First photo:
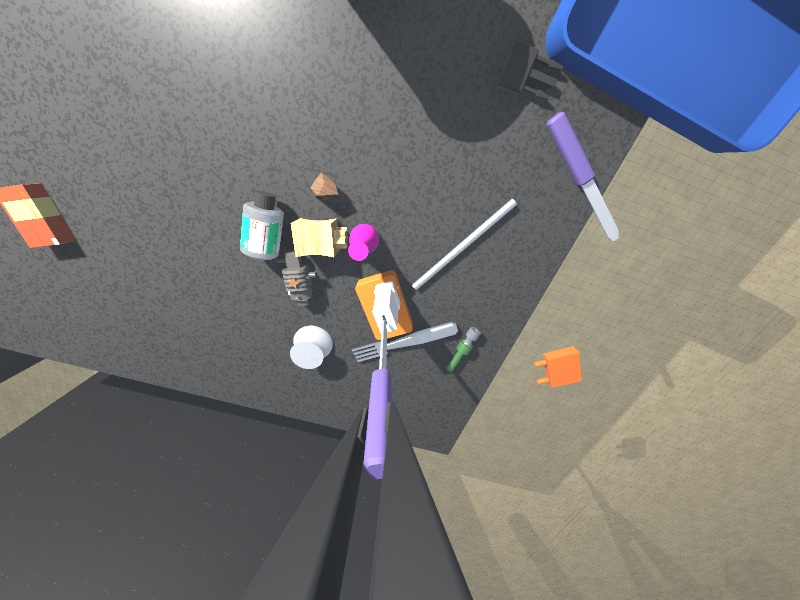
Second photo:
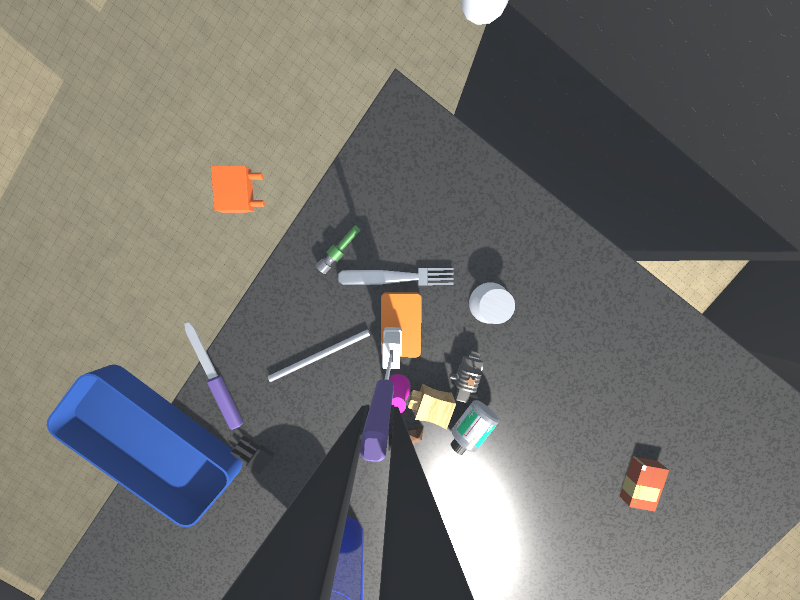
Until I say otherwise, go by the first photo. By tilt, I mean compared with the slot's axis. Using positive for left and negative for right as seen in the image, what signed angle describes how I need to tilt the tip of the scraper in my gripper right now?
-1.8°
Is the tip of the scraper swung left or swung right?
It's swung left.
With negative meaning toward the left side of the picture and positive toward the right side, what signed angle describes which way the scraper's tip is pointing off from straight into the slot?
-1.8°
